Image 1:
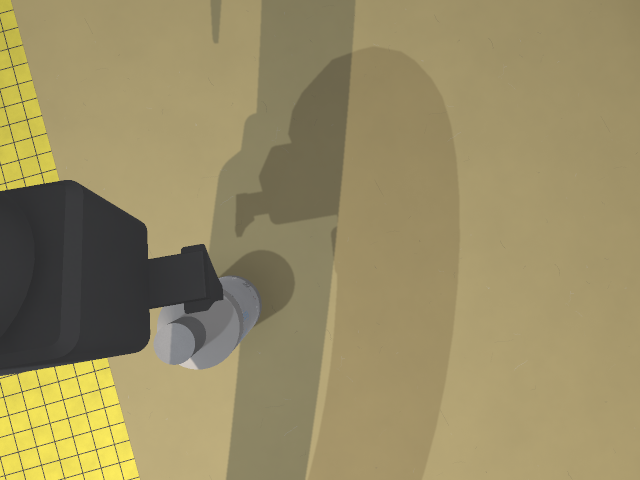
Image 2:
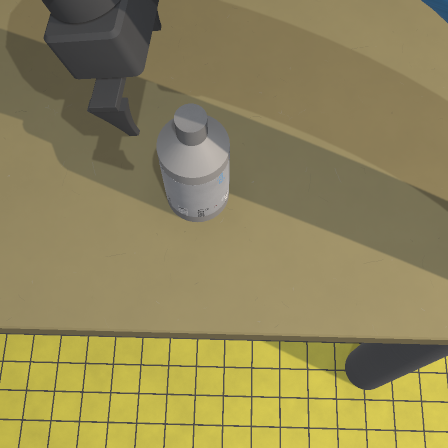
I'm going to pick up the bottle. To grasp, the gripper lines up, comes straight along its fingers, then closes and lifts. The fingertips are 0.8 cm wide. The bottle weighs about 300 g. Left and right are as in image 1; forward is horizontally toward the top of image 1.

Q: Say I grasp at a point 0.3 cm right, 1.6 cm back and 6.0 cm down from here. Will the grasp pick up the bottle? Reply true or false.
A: false
